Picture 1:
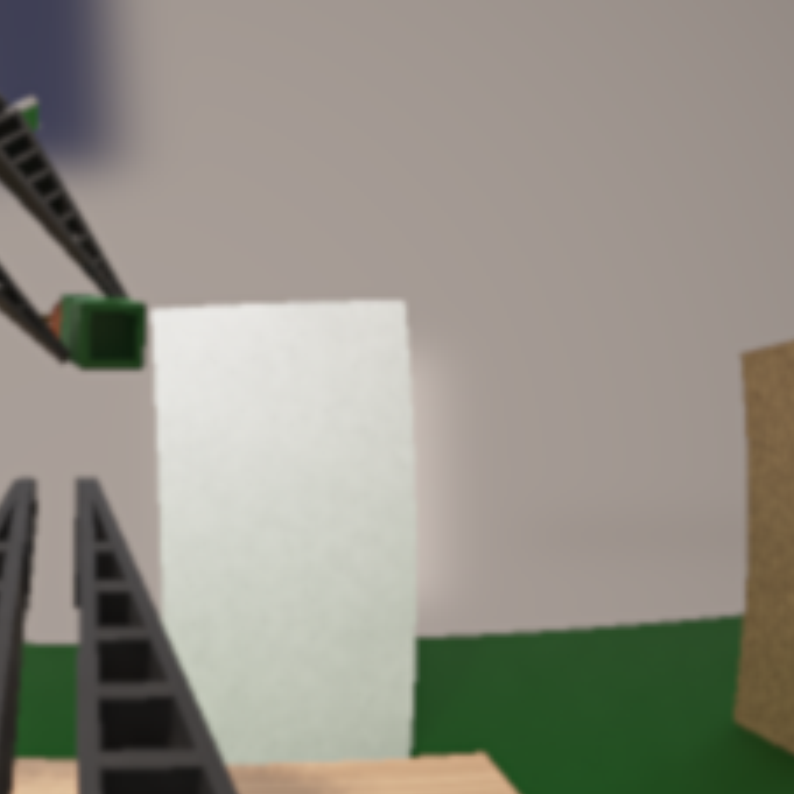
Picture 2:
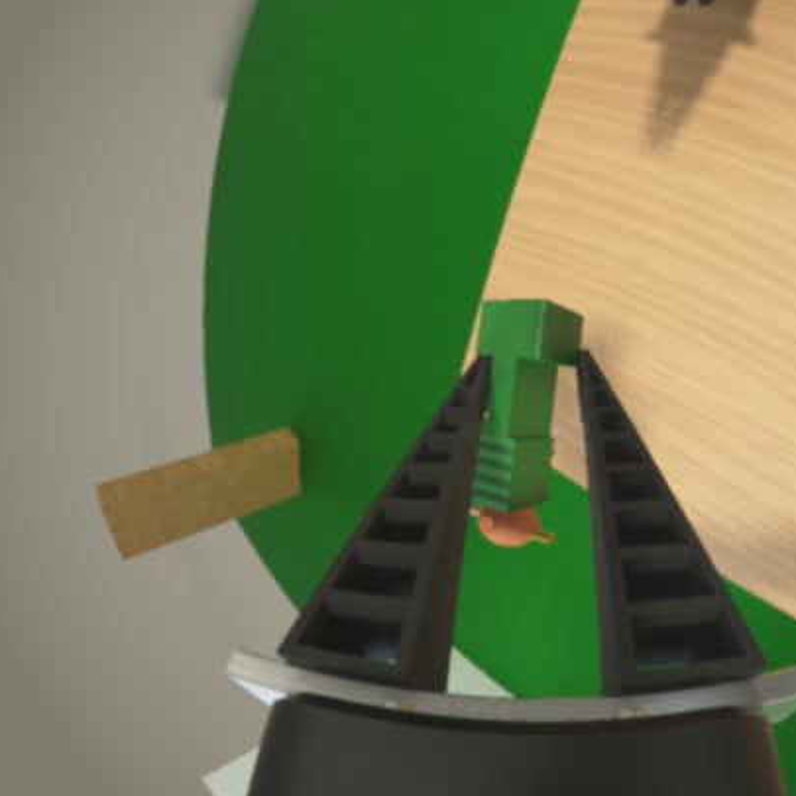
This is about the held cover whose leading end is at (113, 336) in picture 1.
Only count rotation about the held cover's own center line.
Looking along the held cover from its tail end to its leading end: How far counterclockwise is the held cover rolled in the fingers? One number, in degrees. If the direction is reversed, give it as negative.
+32
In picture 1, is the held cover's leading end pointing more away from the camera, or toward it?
Toward
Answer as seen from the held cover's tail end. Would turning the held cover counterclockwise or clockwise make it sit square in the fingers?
Clockwise
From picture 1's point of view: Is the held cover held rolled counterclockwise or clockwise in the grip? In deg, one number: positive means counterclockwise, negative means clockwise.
-32
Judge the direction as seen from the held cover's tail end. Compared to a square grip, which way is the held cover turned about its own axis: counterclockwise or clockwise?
Counterclockwise
